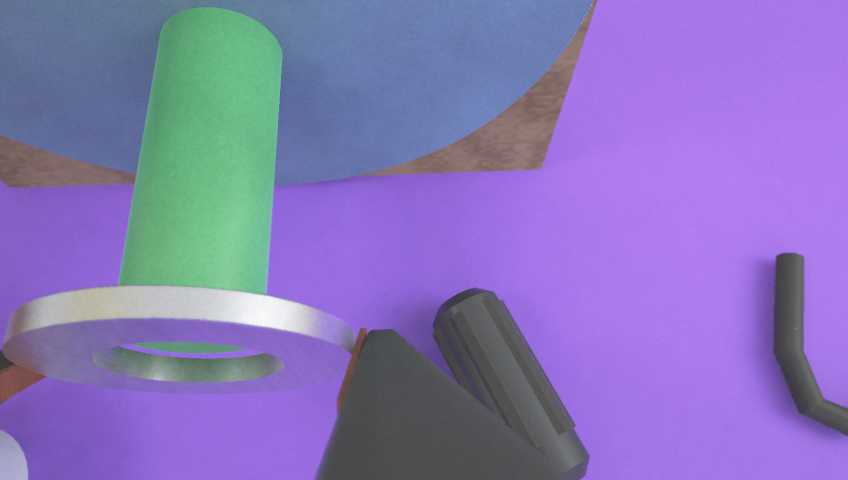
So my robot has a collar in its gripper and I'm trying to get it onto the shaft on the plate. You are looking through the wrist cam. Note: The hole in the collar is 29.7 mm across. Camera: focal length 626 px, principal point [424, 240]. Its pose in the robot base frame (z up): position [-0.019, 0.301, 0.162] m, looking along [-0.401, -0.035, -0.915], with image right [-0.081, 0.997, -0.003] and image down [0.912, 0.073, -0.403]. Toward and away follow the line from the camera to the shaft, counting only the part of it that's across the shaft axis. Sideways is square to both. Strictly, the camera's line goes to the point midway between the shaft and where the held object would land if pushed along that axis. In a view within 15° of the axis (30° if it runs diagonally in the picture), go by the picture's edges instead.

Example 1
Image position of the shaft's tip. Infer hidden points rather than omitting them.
[189, 336]
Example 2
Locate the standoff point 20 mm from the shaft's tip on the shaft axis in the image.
[175, 462]
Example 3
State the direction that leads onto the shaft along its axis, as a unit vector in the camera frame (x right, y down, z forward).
[-0.04, -0.91, 0.40]
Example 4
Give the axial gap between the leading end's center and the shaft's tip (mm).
0.2 mm
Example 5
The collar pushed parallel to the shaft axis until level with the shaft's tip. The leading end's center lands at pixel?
[195, 336]
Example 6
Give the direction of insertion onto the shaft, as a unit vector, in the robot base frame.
[-0.99, -0.12, 0.00]
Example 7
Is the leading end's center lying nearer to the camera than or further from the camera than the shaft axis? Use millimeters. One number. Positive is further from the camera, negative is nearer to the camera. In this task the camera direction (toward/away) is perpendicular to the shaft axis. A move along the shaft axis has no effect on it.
0.2
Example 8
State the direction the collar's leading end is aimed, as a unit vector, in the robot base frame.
[-0.99, -0.12, 0.00]
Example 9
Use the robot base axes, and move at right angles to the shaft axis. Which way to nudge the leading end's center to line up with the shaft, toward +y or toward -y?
-y
